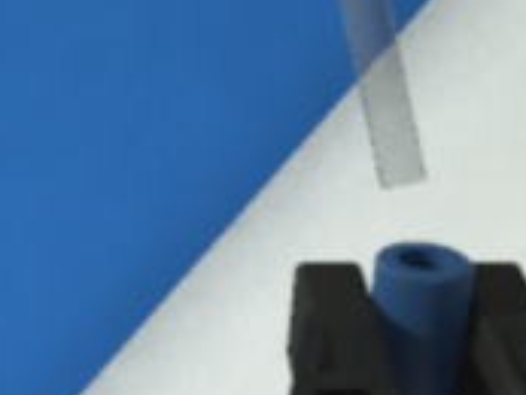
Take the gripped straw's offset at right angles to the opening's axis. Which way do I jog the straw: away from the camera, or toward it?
away
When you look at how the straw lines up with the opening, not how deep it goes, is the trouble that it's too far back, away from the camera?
No
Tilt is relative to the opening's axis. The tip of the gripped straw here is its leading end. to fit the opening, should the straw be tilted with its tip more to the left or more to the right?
left
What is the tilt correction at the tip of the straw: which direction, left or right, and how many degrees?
Left, 19°
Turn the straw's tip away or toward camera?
away
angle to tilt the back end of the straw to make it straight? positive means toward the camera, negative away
+22°
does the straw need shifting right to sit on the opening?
yes
